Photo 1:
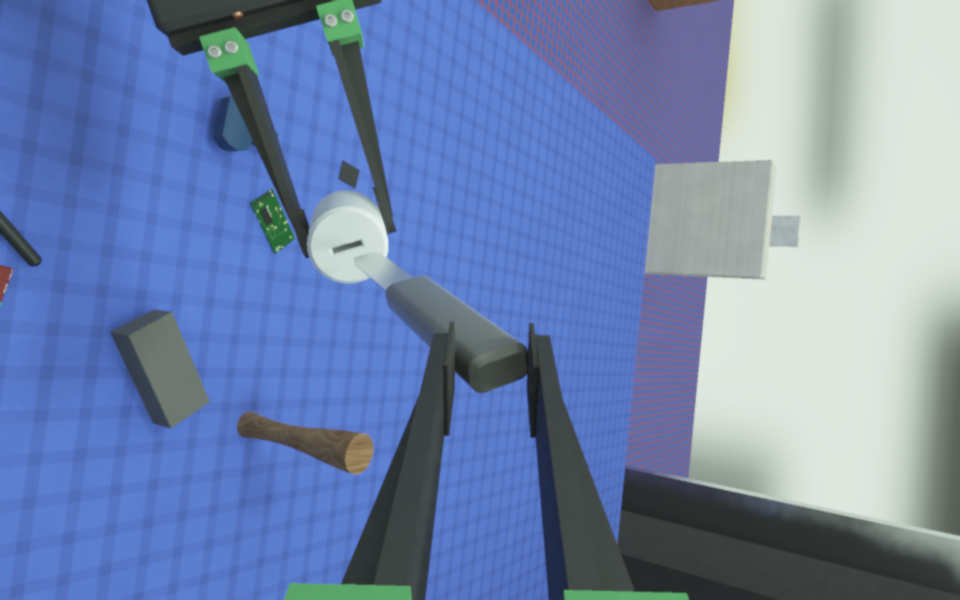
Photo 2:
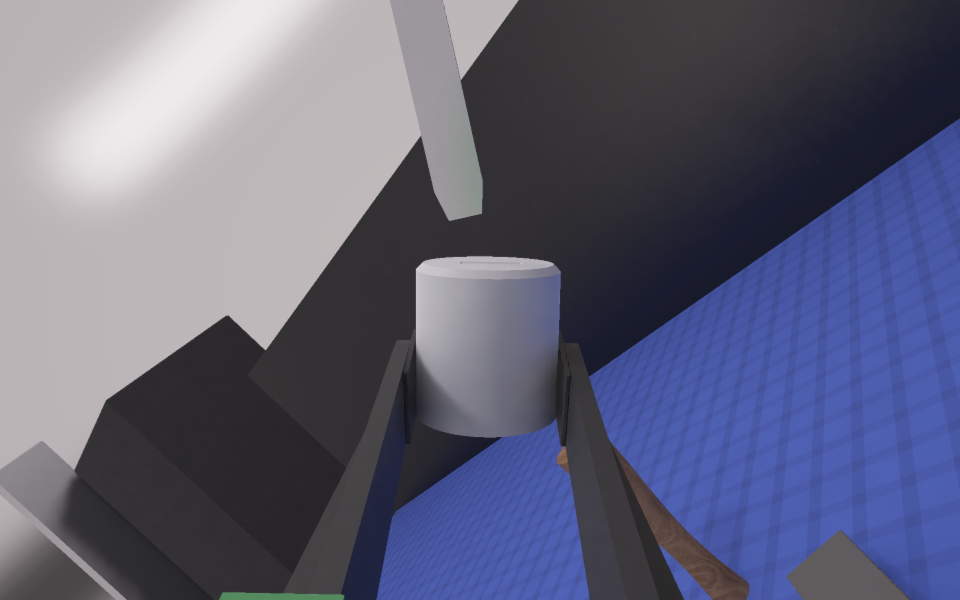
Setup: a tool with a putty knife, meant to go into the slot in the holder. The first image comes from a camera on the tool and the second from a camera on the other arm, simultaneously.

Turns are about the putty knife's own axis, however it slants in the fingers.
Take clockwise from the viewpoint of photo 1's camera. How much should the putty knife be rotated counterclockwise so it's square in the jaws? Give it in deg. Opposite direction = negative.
-11

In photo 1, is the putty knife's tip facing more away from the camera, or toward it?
Away

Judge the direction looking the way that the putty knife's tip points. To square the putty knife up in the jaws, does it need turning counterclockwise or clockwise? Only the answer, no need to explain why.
Clockwise
